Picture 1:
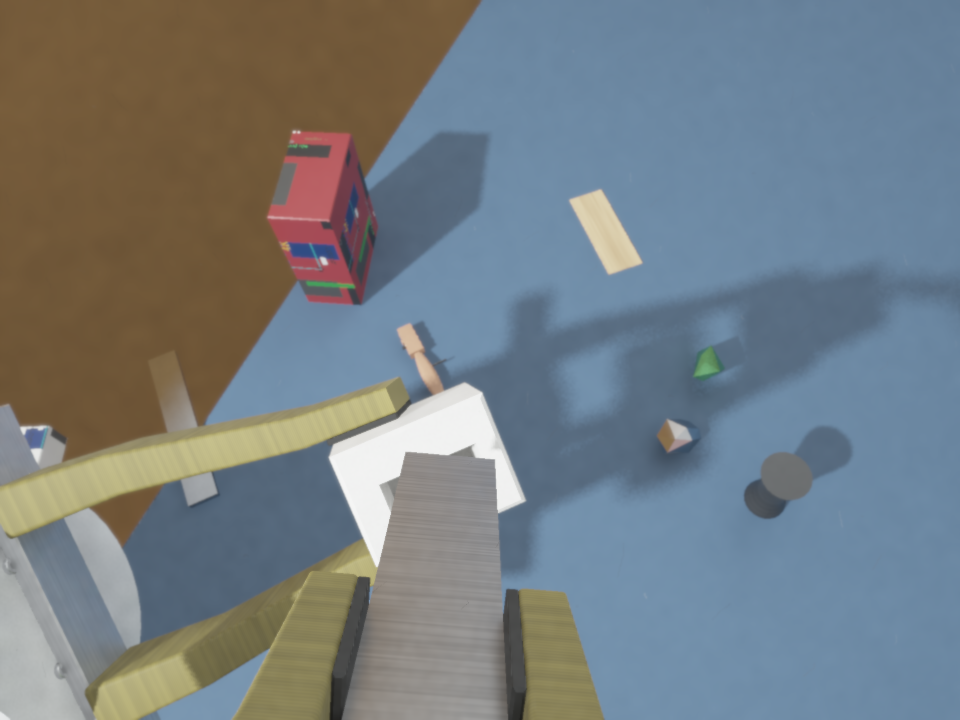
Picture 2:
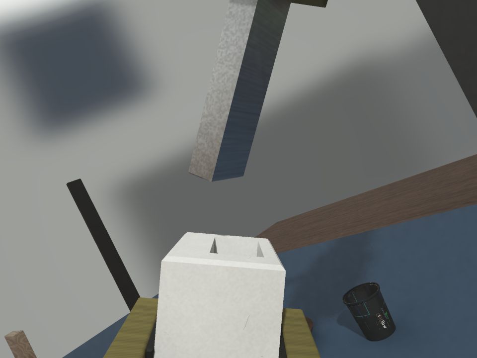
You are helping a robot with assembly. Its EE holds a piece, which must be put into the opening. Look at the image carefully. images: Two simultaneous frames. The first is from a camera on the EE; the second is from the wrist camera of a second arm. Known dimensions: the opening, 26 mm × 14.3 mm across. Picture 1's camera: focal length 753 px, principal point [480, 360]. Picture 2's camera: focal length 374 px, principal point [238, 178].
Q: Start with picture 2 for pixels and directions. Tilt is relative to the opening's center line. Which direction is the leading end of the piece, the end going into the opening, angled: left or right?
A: left

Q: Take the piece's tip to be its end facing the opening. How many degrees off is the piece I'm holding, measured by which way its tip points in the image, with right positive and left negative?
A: -10°

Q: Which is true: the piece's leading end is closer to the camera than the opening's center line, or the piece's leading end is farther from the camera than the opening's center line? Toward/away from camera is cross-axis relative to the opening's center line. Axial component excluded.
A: farther

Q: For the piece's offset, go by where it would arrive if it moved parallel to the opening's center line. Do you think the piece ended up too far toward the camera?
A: No

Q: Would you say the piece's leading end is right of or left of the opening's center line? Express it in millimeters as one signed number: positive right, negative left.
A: -7.6

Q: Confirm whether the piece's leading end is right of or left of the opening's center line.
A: left

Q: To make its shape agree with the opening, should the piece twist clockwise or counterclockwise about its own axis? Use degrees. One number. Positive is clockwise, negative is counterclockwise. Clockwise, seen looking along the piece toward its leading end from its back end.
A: -27

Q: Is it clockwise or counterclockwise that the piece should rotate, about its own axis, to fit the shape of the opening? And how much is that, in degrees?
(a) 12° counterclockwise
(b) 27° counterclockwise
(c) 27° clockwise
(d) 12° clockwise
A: b

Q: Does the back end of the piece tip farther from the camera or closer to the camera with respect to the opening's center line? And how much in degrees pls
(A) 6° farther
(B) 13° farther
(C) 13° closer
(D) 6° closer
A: C

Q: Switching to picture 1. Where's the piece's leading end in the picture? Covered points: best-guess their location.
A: [448, 471]

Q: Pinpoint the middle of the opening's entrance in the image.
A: [438, 489]

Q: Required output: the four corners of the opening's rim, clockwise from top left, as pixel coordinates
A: [378, 484], [475, 442], [497, 495], [401, 537]

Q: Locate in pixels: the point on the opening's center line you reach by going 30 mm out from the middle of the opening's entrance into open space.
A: [451, 520]

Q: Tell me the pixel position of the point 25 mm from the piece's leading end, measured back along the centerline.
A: [443, 527]

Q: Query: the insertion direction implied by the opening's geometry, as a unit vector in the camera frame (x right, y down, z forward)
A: [-0.14, -0.04, 0.99]

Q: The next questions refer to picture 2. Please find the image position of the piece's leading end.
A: [217, 175]

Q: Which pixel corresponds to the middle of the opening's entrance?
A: [236, 245]

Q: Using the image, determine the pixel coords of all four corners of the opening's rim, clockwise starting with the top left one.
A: [214, 236], [258, 240], [264, 257], [209, 252]

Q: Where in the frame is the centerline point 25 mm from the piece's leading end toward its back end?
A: [238, 94]

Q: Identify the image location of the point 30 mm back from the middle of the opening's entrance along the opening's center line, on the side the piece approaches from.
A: [245, 144]

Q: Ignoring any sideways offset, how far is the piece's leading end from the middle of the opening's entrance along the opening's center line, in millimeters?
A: 20.4 mm

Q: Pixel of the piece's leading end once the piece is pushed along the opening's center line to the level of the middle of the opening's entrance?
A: [211, 241]

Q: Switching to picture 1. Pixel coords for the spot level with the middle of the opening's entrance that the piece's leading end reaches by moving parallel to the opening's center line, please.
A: [440, 455]

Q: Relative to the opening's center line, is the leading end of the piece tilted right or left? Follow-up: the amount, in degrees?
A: 8° right

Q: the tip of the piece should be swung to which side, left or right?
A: left
